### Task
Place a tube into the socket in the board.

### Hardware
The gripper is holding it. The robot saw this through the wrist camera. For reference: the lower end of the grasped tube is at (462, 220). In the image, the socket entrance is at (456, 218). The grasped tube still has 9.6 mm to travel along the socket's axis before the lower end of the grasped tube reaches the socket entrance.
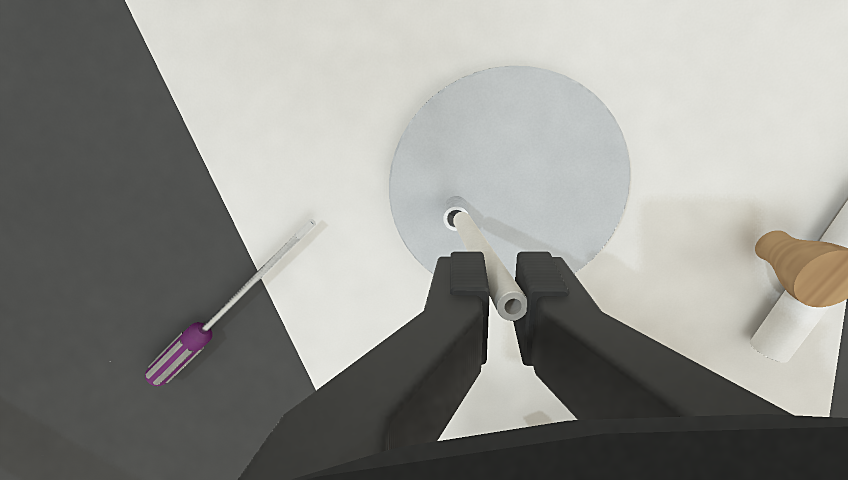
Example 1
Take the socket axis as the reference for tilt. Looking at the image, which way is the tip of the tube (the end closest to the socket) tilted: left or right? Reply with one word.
left
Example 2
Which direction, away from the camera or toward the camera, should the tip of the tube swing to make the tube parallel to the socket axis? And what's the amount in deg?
7° toward
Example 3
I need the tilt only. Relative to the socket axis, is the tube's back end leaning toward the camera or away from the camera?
toward
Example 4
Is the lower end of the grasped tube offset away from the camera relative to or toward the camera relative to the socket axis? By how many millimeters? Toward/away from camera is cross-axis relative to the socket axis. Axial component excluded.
3.1 mm toward
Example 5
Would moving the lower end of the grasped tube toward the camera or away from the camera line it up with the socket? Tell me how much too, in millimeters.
3.1 mm away
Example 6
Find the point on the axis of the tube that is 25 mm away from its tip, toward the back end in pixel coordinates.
(473, 240)
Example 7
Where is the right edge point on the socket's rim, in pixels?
(465, 218)
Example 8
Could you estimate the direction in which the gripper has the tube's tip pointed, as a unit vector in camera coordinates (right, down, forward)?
[-0.05, -0.28, 0.96]
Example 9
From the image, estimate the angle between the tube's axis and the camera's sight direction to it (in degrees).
16
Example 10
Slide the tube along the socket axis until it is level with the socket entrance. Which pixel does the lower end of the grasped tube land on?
(461, 210)
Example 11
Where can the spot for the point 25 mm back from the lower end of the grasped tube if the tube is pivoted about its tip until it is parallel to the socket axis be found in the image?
(463, 251)
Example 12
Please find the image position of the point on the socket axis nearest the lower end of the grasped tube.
(456, 228)
